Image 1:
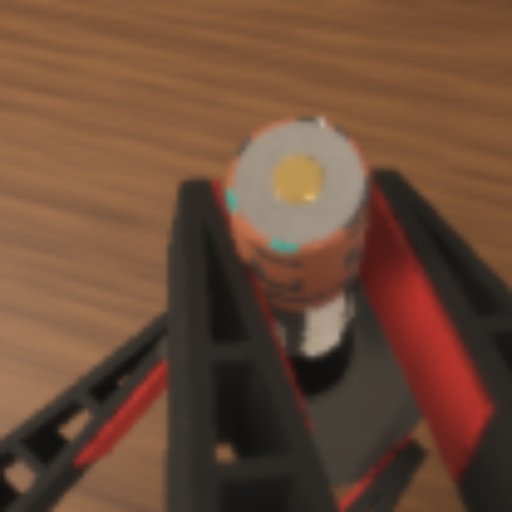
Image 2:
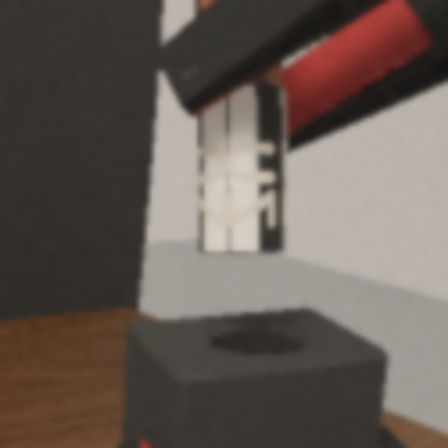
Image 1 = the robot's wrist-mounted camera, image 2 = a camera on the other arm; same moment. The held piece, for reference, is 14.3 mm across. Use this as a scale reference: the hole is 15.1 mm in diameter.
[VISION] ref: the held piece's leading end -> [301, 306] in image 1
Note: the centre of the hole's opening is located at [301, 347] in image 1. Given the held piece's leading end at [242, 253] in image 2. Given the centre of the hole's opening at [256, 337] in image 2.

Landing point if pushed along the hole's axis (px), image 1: [314, 317]
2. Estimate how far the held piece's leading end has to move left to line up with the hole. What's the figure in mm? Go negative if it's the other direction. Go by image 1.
2.3
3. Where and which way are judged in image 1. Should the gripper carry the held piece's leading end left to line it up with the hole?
Yes
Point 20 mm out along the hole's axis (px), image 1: [277, 333]
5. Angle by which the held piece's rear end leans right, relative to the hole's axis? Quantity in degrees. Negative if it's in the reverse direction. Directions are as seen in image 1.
9.2
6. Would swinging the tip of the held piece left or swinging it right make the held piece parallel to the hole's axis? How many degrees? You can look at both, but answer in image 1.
9.2° right
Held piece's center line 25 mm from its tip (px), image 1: [300, 254]
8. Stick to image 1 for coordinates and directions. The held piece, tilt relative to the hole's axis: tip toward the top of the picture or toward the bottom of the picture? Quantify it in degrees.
5.9° down
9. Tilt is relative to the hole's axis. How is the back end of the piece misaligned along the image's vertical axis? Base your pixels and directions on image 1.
Tilted up
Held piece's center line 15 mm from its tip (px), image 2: [242, 158]
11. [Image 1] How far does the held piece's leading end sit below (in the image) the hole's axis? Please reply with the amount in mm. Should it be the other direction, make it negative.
-4.1
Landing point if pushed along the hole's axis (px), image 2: [239, 329]
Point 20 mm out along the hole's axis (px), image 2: [262, 212]
